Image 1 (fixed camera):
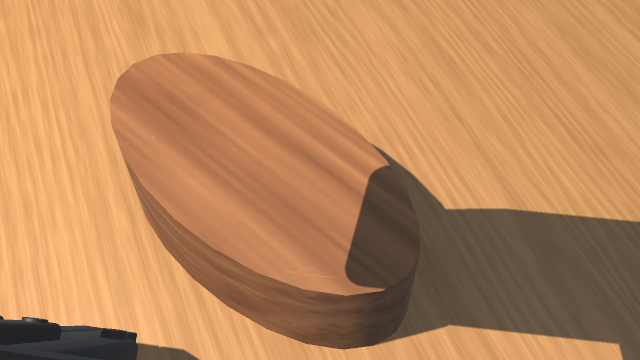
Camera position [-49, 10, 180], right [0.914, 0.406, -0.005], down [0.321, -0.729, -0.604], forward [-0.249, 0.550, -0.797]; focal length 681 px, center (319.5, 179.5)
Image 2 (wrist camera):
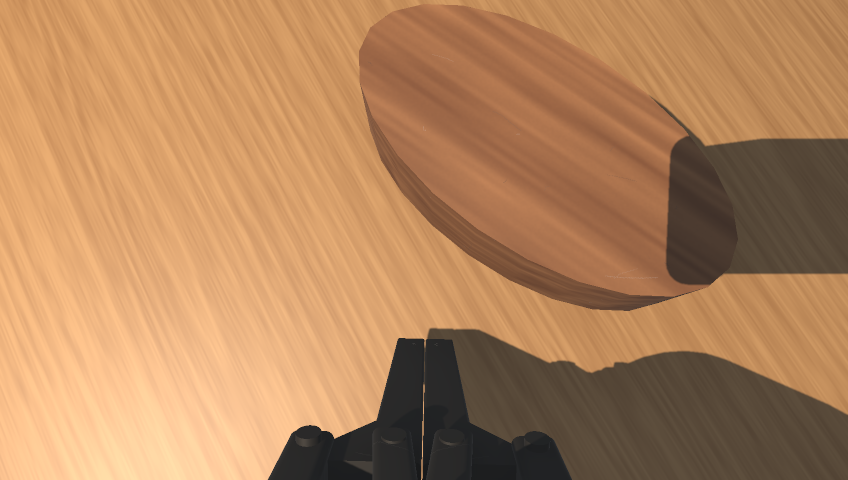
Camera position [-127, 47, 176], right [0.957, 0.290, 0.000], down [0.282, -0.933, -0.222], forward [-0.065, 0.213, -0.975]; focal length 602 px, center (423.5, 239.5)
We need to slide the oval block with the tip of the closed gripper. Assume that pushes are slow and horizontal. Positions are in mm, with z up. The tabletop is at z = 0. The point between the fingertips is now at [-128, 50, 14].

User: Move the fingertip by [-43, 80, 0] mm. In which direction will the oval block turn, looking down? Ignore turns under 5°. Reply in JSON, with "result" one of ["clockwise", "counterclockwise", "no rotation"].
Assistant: {"result": "clockwise"}

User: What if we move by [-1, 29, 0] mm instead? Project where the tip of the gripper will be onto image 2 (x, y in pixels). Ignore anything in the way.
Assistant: [451, 258]

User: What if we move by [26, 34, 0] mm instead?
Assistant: [552, 272]
